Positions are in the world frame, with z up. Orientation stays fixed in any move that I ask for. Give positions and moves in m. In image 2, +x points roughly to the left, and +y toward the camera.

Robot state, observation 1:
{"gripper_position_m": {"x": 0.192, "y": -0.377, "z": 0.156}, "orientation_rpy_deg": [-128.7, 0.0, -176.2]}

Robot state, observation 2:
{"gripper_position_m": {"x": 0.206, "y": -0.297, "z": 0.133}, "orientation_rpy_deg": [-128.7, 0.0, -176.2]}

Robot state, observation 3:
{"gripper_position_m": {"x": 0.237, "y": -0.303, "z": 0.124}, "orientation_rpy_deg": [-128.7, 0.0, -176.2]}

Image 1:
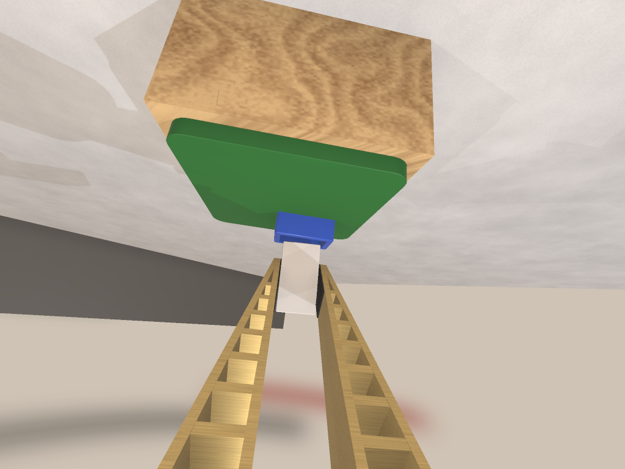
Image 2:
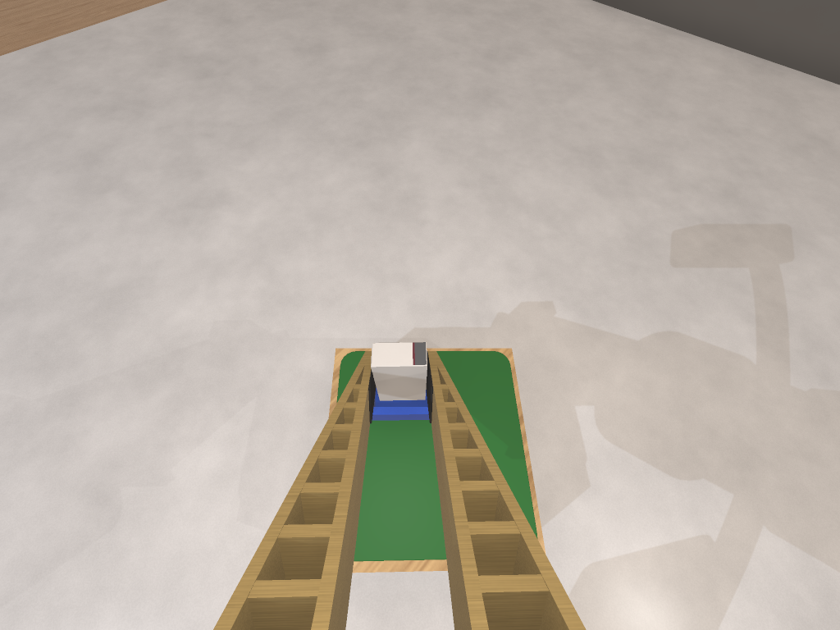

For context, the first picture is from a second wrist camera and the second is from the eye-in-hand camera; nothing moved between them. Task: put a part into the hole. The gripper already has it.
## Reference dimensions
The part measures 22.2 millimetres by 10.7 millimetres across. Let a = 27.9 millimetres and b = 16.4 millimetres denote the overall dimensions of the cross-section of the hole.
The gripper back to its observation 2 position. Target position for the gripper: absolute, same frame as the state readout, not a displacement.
{"x": 0.206, "y": -0.297, "z": 0.133}
